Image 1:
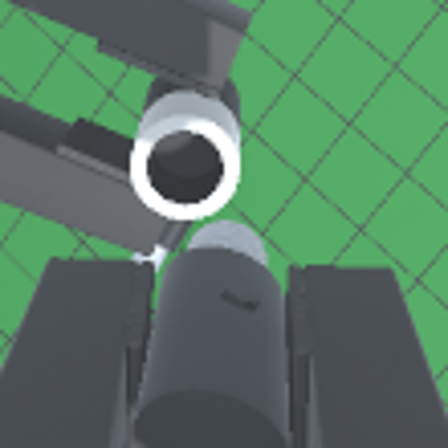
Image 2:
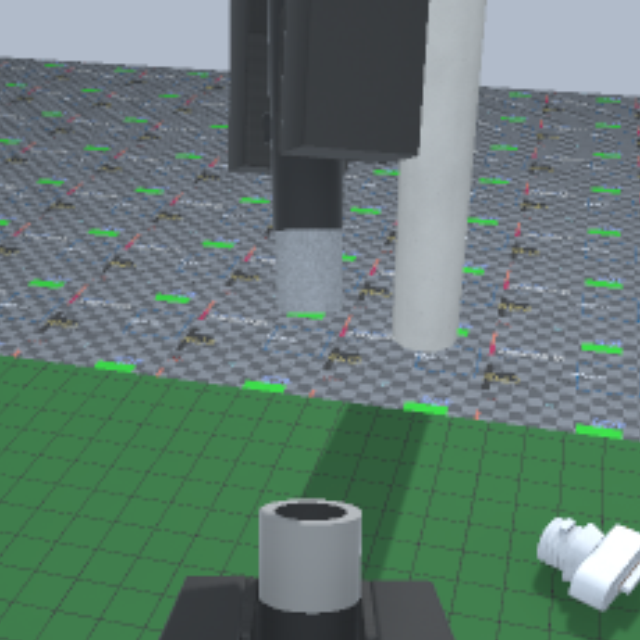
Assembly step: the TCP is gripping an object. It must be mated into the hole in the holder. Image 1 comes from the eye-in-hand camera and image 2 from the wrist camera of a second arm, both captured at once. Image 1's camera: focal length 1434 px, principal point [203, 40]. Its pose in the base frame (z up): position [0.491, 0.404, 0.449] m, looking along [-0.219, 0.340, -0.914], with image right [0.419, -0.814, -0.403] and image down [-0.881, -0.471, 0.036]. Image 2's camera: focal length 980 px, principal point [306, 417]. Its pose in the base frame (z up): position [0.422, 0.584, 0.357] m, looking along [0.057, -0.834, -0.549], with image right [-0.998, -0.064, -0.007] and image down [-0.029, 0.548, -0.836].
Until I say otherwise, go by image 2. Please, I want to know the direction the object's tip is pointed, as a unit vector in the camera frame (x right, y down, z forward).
[0.02, 0.98, 0.18]

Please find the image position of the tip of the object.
[310, 311]

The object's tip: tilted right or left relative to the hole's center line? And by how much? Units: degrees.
right, 2°

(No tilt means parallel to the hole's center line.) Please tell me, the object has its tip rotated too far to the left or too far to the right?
Too far to the right.

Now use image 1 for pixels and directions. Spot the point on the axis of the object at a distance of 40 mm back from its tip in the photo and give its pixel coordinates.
[215, 397]

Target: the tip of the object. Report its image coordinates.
[225, 258]

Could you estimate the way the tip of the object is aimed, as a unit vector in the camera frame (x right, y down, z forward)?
[0.04, -0.18, 0.98]

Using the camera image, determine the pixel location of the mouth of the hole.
[185, 168]

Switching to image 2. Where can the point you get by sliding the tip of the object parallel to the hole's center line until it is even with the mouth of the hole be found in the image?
[306, 501]

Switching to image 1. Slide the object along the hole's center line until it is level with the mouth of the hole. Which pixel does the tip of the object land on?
[228, 179]

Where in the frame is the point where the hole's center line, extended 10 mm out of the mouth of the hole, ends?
[182, 191]

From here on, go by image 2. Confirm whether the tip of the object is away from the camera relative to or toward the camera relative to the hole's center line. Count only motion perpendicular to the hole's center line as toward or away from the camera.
away

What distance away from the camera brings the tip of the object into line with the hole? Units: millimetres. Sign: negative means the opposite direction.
-6

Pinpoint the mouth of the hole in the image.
[310, 511]

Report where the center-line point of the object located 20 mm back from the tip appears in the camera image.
[307, 177]

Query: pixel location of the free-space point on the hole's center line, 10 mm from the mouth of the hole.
[312, 446]

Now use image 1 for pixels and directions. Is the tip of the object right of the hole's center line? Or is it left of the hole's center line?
right
